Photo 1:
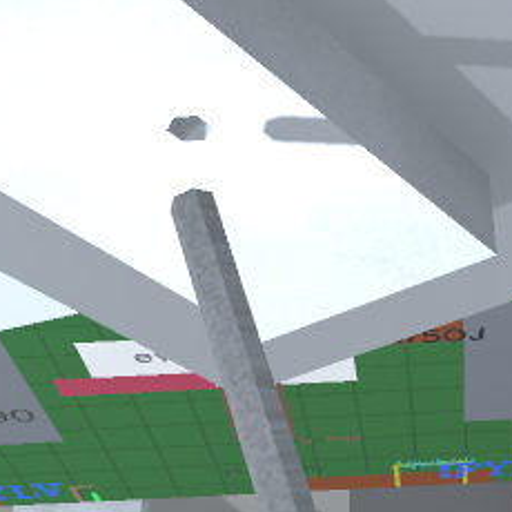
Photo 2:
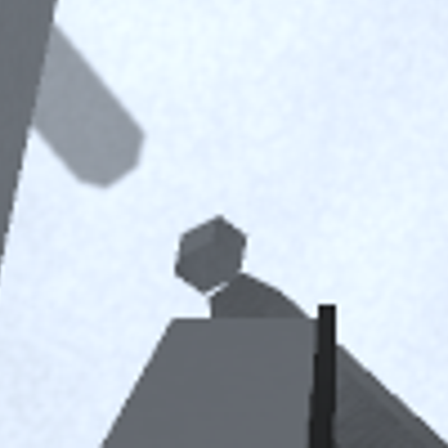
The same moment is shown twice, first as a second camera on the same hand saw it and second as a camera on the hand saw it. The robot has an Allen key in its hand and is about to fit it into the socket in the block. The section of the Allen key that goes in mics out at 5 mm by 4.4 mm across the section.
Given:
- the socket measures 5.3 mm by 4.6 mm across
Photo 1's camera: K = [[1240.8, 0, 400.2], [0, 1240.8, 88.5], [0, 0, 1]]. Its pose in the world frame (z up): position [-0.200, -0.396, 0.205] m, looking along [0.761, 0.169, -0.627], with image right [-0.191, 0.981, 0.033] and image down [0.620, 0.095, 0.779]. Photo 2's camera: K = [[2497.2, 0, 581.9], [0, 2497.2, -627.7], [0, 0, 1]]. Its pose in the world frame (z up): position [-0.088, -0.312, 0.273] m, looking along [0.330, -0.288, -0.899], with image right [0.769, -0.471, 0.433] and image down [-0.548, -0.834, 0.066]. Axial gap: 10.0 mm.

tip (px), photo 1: (190, 199)
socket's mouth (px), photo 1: (189, 128)
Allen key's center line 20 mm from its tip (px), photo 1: (241, 362)
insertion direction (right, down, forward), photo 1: [-0.03, -0.78, 0.63]
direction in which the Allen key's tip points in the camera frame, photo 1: [-0.35, -0.77, 0.53]
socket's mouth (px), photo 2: (210, 254)
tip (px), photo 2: (244, 313)
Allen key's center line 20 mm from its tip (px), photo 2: (294, 367)
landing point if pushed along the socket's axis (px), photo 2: (197, 252)
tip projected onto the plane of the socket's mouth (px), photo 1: (196, 126)
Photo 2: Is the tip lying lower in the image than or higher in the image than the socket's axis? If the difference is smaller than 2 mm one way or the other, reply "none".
none
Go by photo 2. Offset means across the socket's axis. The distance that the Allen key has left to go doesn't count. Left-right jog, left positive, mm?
-1 mm
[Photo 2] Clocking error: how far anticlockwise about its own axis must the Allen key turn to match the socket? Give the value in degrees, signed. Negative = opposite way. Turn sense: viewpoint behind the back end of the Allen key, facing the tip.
-11
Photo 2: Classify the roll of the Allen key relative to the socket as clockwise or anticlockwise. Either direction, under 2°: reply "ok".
anticlockwise
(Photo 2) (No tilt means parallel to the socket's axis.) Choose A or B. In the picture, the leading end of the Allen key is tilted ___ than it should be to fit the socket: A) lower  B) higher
A
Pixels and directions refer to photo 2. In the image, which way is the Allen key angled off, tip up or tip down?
Tip down
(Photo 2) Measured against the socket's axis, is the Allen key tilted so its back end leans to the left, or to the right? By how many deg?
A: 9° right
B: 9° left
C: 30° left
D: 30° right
B
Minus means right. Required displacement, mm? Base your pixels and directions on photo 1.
1 mm
